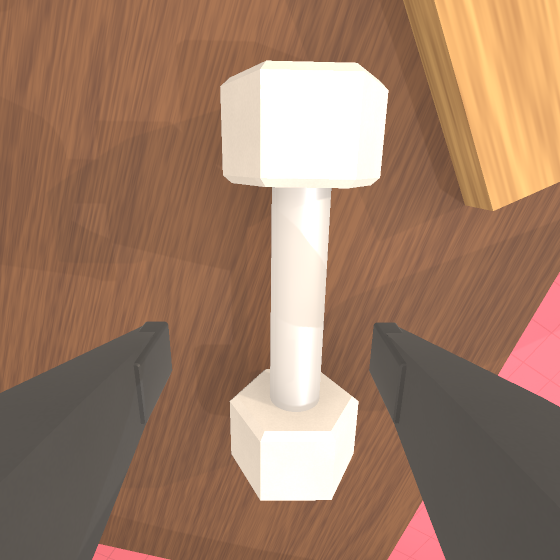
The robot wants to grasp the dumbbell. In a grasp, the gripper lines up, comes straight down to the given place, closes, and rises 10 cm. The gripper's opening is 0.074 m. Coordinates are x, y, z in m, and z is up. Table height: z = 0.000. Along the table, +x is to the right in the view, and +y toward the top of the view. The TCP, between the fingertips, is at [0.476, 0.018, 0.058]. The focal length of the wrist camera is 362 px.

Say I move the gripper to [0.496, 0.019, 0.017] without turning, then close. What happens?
It's held firmly, and lifts cleanly.

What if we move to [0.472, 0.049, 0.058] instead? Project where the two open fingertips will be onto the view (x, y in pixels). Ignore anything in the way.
[153, 267] and [368, 268]

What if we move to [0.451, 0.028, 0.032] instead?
[126, 298] and [300, 299]
